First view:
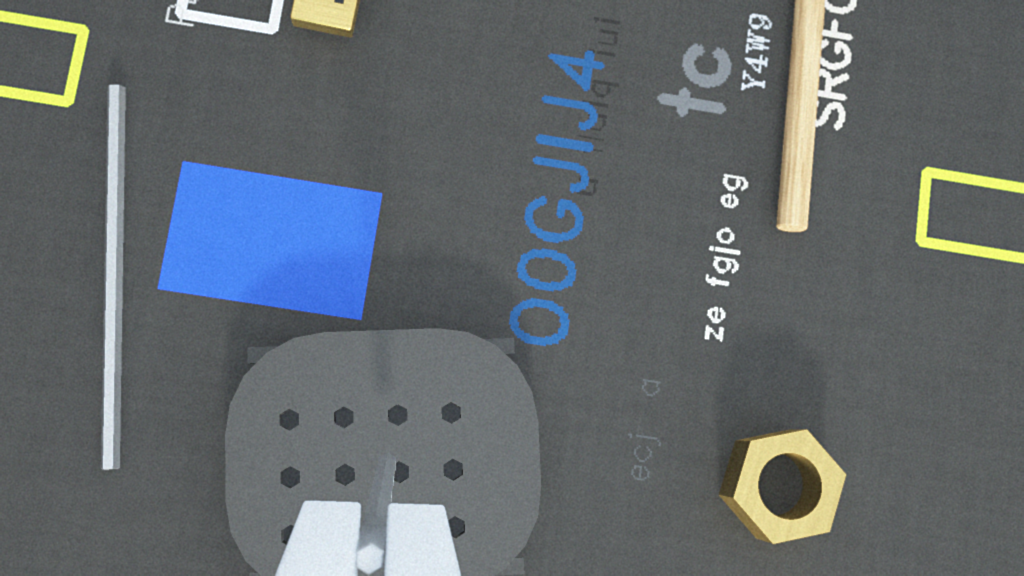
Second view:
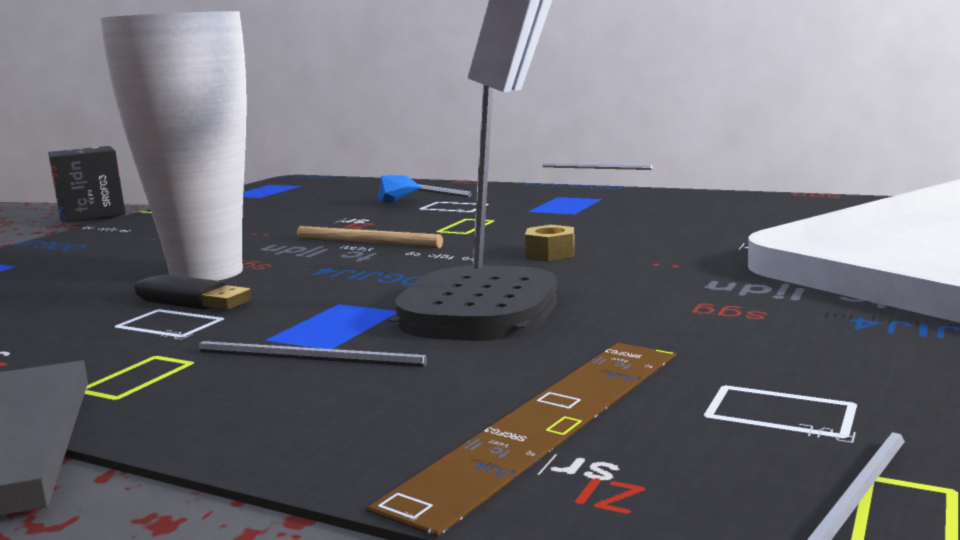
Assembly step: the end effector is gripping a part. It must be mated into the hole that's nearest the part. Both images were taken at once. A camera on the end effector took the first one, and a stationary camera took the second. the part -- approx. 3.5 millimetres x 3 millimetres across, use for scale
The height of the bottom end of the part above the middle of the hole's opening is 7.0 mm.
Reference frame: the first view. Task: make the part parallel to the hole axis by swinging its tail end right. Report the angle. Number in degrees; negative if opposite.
0
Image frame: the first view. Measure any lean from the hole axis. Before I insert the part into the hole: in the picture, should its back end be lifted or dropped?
Lifted
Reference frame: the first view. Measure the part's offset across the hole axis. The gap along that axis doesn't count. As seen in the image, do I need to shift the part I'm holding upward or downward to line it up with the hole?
downward
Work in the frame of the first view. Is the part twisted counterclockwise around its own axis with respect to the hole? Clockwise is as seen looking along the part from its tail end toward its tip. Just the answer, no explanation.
No
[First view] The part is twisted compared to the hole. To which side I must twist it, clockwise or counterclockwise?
Counterclockwise
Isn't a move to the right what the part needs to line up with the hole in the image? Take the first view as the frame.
Yes
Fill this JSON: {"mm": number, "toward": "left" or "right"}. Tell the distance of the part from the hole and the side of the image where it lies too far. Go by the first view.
{"mm": 2.0, "toward": "left"}
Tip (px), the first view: [387, 461]
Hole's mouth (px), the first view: [399, 472]
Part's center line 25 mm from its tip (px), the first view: [383, 485]
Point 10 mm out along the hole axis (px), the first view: [398, 474]
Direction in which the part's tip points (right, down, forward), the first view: [-0.09, 0.02, 1.00]
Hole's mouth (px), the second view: [486, 286]
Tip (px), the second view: [477, 267]
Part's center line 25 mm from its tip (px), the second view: [481, 193]
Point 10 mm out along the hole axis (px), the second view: [484, 257]
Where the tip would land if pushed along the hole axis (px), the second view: [478, 287]
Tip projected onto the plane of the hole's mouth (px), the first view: [388, 460]
